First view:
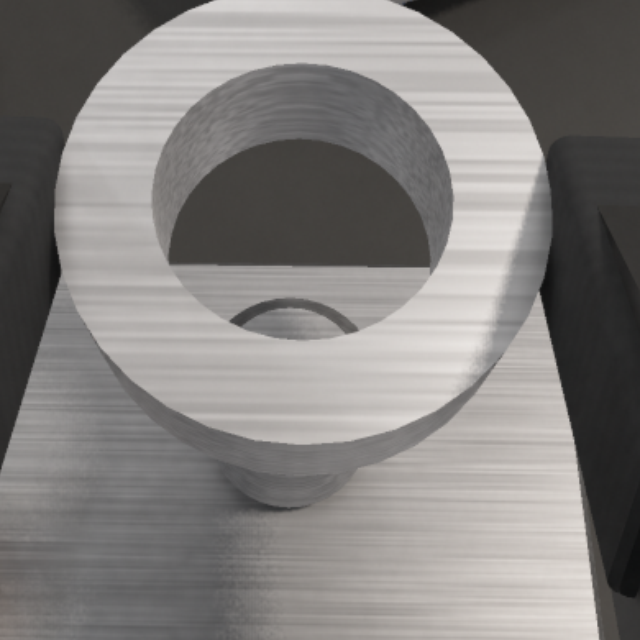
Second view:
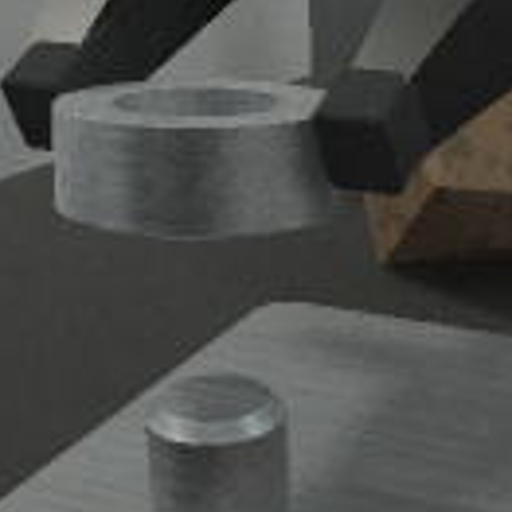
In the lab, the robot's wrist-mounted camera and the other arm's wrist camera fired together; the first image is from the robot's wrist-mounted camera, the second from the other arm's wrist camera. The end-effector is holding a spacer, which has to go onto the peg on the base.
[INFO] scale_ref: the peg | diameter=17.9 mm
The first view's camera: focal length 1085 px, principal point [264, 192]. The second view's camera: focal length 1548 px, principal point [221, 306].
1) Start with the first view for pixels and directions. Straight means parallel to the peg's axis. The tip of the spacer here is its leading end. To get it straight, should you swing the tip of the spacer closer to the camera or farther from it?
closer
